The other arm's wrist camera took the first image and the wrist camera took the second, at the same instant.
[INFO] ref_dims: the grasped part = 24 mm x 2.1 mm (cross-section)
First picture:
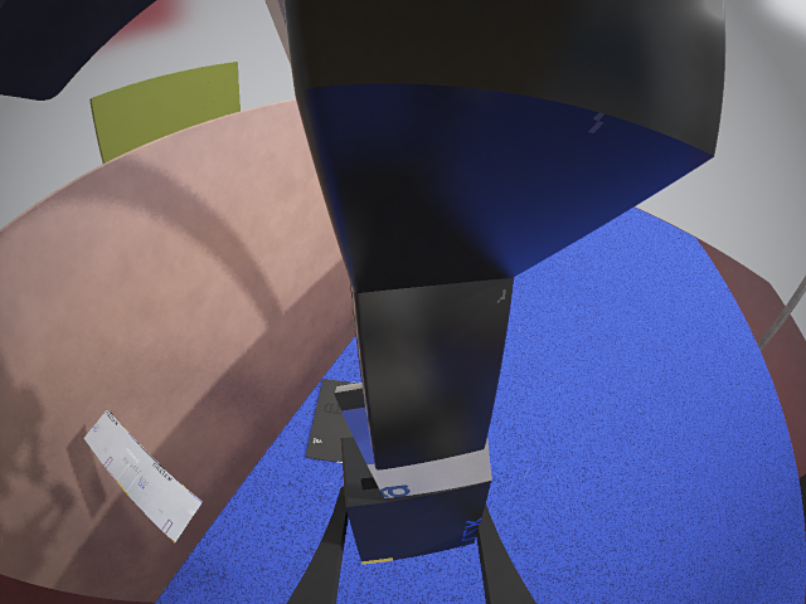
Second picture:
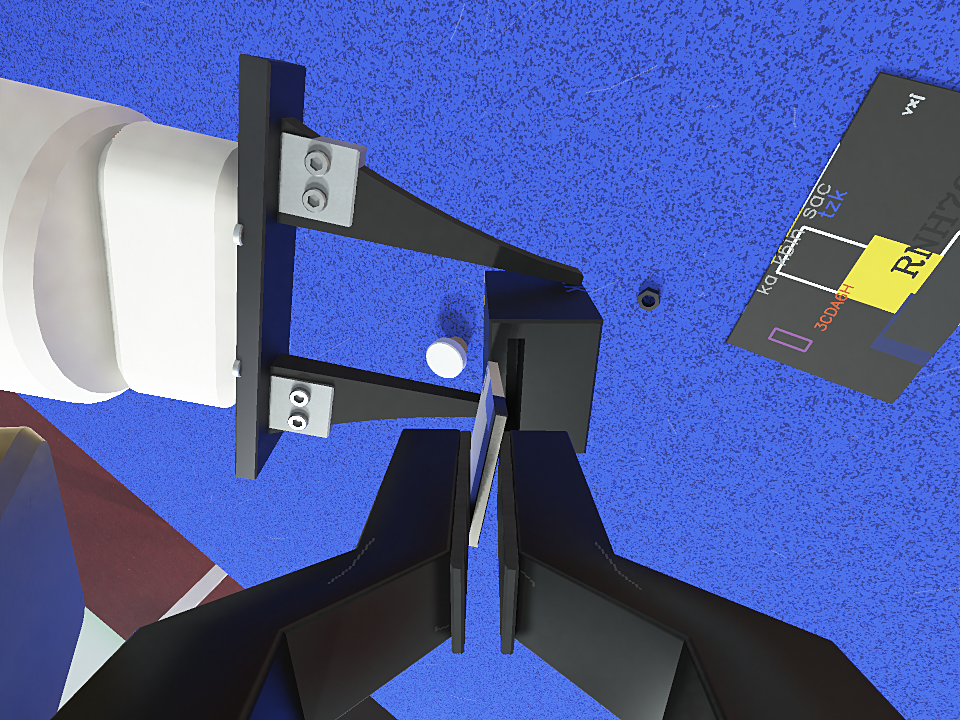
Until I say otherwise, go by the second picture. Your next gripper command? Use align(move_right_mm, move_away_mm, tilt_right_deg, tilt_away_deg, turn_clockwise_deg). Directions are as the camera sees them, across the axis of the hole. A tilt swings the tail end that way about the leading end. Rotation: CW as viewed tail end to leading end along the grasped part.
align(7.6, -2.9, -1, 12, -11)
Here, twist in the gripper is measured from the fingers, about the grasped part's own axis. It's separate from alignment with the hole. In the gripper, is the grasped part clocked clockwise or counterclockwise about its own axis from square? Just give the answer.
clockwise
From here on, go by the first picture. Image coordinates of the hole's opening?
[414, 477]
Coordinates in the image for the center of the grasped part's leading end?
[437, 487]
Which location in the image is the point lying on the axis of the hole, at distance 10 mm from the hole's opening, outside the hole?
[413, 449]
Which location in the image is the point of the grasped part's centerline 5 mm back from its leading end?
[433, 475]
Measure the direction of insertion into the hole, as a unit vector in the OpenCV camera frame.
[0.02, 0.94, 0.34]
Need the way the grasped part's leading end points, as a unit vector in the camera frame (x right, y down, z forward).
[0.23, 0.90, 0.37]
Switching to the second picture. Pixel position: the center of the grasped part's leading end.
[481, 413]
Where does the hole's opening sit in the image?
[513, 390]
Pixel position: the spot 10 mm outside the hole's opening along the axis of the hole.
[517, 415]
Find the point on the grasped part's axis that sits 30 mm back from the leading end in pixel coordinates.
[485, 477]
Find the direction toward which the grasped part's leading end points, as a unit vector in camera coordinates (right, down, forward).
[-0.02, -0.26, 0.97]
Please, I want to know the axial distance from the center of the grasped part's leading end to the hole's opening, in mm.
3 mm
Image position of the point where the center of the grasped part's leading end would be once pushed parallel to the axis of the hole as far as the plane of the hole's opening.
[481, 404]
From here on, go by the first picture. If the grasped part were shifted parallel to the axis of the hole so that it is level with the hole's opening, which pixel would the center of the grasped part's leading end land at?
[436, 496]
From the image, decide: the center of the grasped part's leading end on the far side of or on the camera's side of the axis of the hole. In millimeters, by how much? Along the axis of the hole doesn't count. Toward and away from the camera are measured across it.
camera's side, 6 mm
